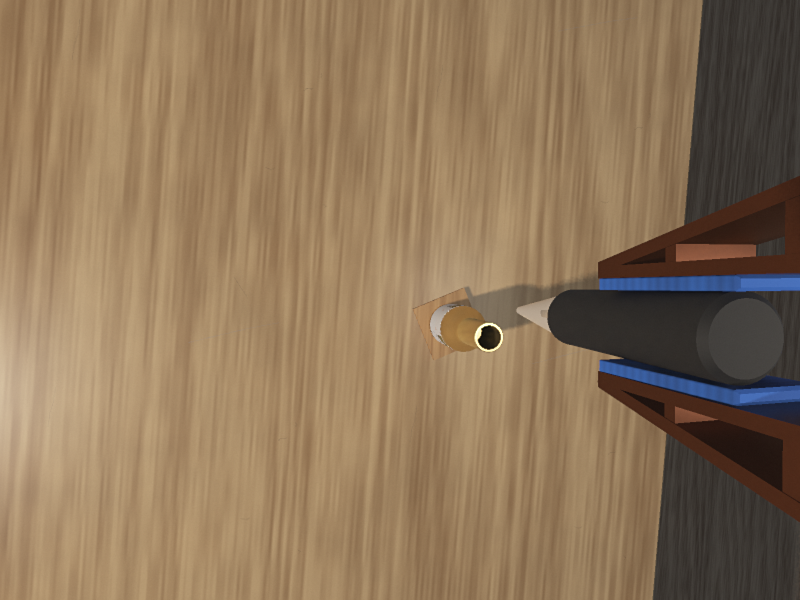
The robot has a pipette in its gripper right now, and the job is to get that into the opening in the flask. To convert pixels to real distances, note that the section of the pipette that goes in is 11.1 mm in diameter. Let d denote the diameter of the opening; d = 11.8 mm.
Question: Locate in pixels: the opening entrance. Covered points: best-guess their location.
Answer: (489, 337)
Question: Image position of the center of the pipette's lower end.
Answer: (519, 310)
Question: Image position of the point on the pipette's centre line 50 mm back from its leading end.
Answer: (604, 320)
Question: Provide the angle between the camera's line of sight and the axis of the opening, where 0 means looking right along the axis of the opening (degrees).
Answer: 17.0°
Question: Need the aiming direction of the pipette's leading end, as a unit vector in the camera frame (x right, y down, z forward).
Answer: [-0.11, -0.02, 0.99]
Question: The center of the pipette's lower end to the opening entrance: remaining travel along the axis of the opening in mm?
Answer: 89.6 mm
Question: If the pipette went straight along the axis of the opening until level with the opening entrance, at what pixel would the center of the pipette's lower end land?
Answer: (454, 302)
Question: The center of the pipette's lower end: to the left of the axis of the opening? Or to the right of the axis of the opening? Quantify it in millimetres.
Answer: Left, 16.5 mm
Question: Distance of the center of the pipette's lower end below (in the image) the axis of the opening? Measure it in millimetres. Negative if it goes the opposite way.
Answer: -16.8
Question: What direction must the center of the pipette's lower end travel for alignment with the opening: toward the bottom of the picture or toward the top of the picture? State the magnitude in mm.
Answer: Down, 16.8 mm
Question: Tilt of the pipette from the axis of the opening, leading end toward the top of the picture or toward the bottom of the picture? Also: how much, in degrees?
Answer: 0.0°
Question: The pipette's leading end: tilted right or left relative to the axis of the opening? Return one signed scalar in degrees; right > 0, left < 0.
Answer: 0.0
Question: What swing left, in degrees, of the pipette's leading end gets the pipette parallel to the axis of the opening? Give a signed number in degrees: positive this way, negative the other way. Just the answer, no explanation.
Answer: 0.0
